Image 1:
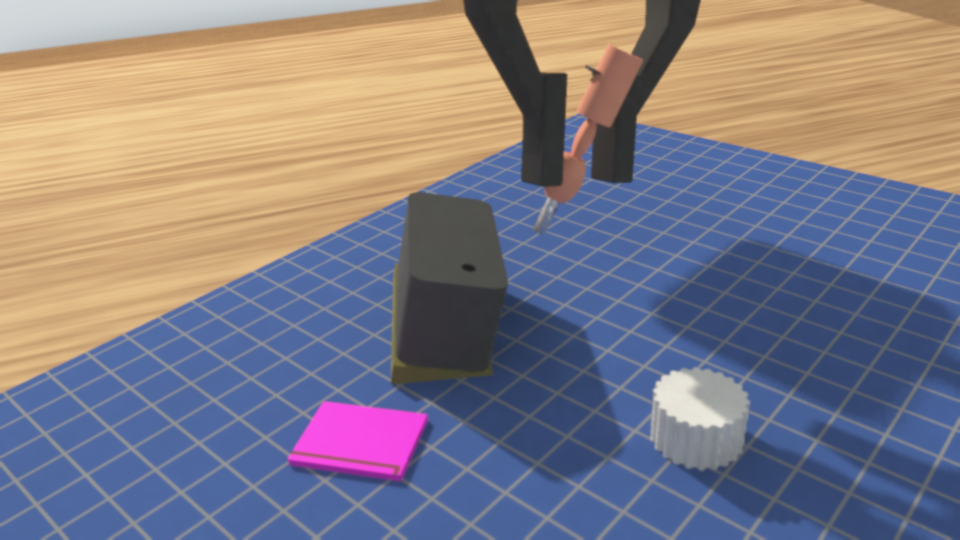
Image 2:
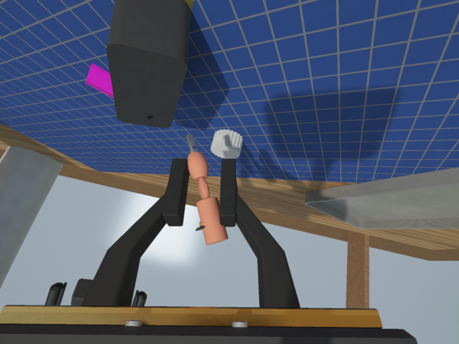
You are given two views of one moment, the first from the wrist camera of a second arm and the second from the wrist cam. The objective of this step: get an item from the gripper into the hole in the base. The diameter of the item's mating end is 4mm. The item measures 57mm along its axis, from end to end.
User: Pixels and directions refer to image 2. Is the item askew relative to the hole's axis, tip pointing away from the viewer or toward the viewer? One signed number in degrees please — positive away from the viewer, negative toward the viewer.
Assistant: 5

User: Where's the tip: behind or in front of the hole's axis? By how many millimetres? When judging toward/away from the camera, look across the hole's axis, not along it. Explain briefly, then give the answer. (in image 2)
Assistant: Image 2: tip at [189, 135], hole at [151, 118]
Image 1: tip at [538, 231], hole at [468, 267]
Let g be the gap along the axis, d the offset away from image 2's camera, and s the offset to the right in image 2
s ≈ 20.8 mm
In image 2 it looks 6.2 mm out along the axis: 0.88 g + 0.47 d - 0.04 s = 6.2
In image 1 it looks 14.9 mm out along the axis: 0.88 g - 0.46 d + 0.12 s = 14.9
Solving: g = 11.1 mm, d = -5.8 mm
=> in front, 5.8 mm

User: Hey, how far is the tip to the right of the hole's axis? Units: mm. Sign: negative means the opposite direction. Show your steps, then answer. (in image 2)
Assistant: Tip at [189, 135], hole at [151, 118]
Gap along the axis ≈ 11.0 mm
Pushed straight in, it lands at [190, 117]
Its miss has a component of 39.0 px to the right
Scale that way ≈ 1.87 px/mm
Offset = 39.0 / 1.87 = 20.9 mm
=> 20.9

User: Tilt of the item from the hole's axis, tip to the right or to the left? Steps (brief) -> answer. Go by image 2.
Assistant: Tip at [189, 135]
50 mm back along its center line: [213, 226]
If it were straight, that would be at [186, 230]
The difference has a component of 25.8 px to the right
At about 2.09 px/mm, that's 25.8 / 2.09 = 12.3 mm
Its back end leans asin(12.3 / 50) = 14° that way, so its tip points to the left
=> left
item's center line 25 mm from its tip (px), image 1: [574, 157]
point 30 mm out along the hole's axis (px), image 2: [146, 169]
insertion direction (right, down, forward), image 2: [-0.01, -0.96, 0.29]
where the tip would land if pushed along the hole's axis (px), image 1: [531, 263]

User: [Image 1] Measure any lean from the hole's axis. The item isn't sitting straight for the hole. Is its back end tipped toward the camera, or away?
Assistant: Away

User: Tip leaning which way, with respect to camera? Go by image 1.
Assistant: Toward the camera.
